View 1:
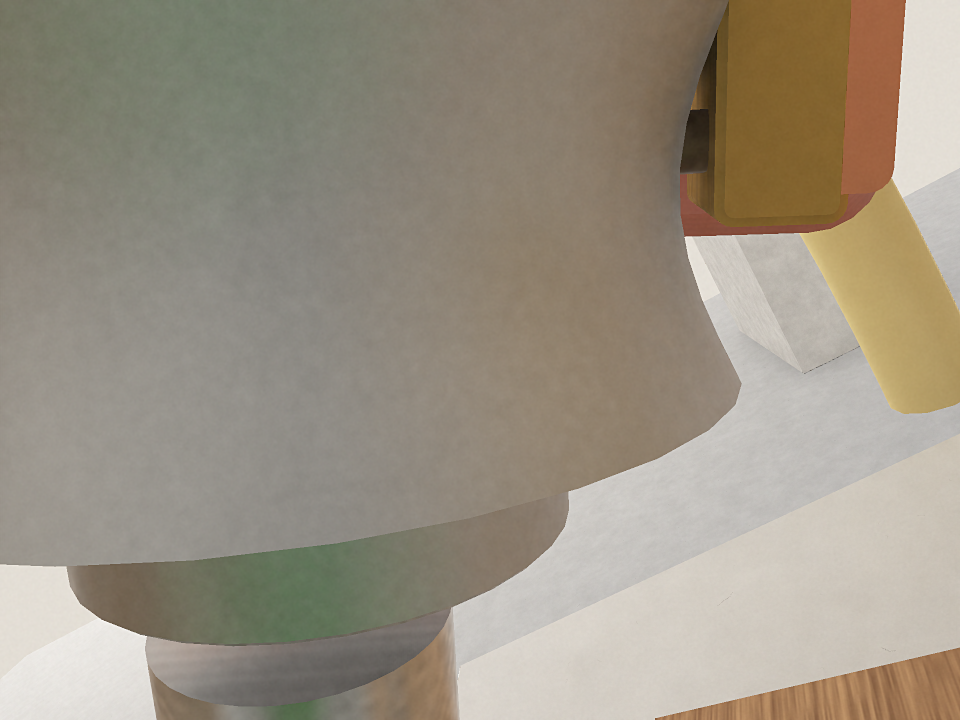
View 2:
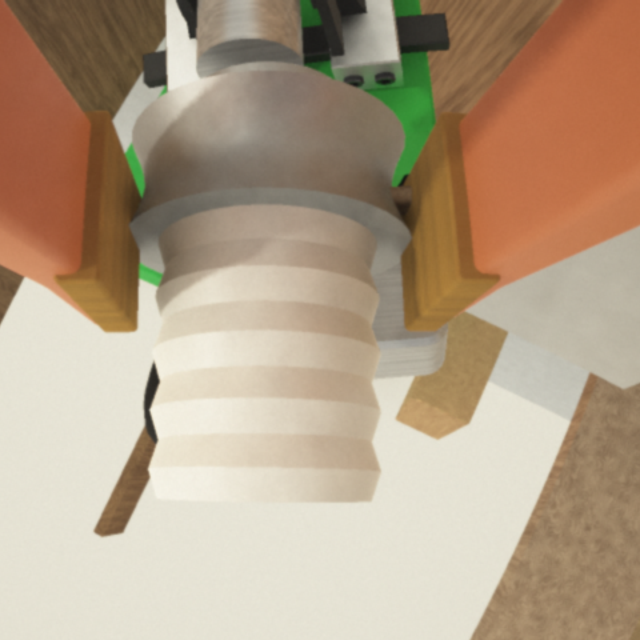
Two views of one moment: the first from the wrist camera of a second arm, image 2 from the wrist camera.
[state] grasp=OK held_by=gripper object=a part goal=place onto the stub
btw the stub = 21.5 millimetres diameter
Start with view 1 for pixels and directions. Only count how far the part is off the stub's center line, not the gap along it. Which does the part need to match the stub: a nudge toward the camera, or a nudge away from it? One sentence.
It needs a nudge away from the camera.

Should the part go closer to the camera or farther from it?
Farther

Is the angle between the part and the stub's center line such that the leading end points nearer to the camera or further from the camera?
nearer

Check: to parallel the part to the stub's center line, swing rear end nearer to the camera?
yes

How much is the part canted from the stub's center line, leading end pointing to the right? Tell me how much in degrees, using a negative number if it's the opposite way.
+0.5

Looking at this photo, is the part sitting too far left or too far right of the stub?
It's sitting too far right.

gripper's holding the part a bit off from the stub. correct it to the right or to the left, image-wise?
to the left
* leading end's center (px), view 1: [332, 516]
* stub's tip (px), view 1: [304, 608]
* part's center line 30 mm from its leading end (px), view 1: [281, 45]
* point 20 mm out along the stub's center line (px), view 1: [274, 338]
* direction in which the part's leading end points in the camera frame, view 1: [0.07, 0.98, 0.20]
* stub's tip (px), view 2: [249, 68]
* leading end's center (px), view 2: [268, 106]
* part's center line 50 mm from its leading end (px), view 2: [266, 354]
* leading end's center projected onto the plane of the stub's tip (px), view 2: [267, 72]
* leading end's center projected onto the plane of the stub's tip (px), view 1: [343, 624]
